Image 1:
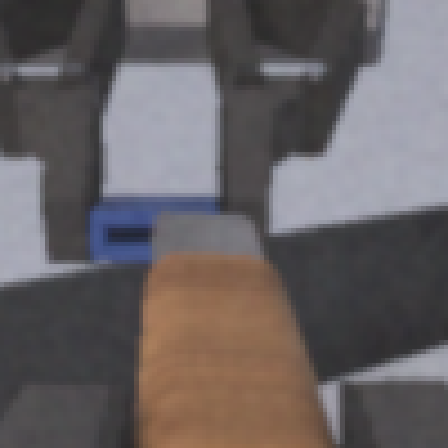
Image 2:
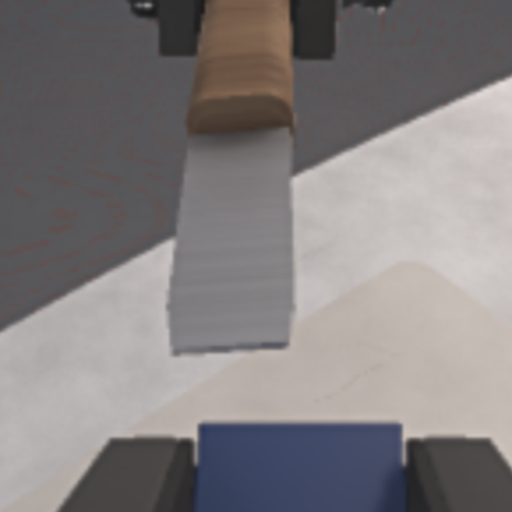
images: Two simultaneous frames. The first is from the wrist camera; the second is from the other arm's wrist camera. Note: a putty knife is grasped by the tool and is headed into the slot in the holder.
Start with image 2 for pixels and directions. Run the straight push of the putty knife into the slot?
Not yet. Tilt the putty knife's tail end 6° toward the camera, pivoting on its tip. Twist it 4° counterclockwise, as seen from its tail end. Shift the putty knife 9 mm right and 5 mm away from the camera. Then push it straight in.
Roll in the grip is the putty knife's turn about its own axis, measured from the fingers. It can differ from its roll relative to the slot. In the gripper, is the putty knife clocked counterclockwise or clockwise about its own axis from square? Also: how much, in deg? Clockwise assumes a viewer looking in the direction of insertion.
Clockwise, 5°
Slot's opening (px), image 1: (154, 236)
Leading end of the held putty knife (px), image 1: (202, 216)
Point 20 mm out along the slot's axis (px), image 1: (150, 251)
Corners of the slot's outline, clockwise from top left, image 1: (107, 228), (202, 228), (202, 245), (107, 245)
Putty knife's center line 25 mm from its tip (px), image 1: (206, 249)
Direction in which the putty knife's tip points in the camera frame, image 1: [-0.05, -0.37, 0.93]
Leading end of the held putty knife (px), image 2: (229, 348)
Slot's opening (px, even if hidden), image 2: (300, 443)
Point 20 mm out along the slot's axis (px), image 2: (300, 326)
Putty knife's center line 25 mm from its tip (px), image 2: (234, 235)
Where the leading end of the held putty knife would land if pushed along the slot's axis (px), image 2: (224, 418)
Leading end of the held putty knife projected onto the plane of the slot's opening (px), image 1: (201, 210)
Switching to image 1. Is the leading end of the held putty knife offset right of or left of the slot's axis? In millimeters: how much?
Right, 9 mm
